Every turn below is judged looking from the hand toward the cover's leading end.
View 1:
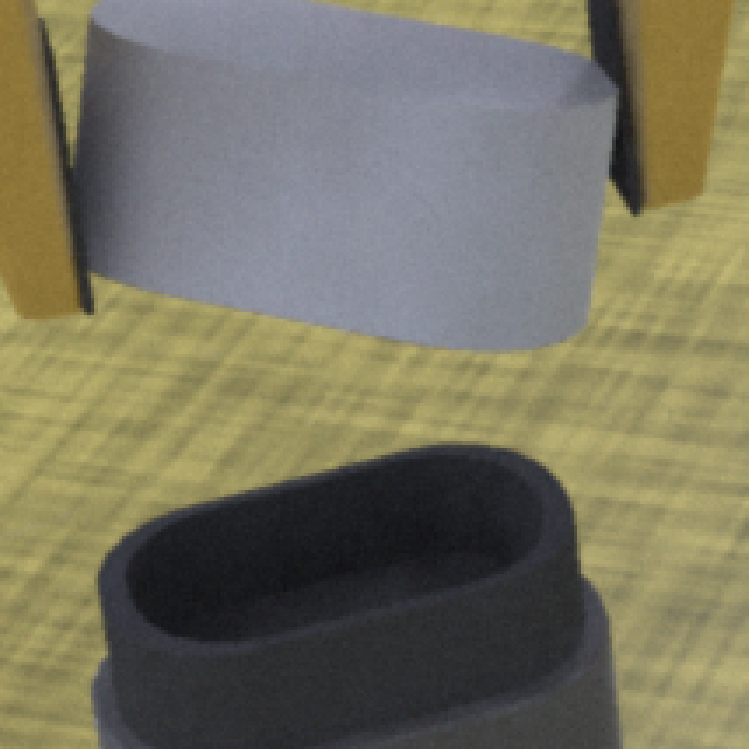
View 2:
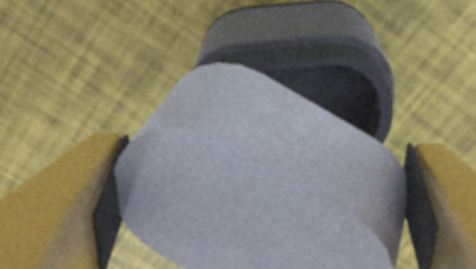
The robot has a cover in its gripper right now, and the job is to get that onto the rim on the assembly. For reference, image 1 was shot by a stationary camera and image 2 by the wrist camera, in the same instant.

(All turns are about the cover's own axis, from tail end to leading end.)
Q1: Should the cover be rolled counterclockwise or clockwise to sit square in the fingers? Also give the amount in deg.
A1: 24° counterclockwise

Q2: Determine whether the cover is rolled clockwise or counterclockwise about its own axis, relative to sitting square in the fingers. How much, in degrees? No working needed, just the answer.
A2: 24° clockwise
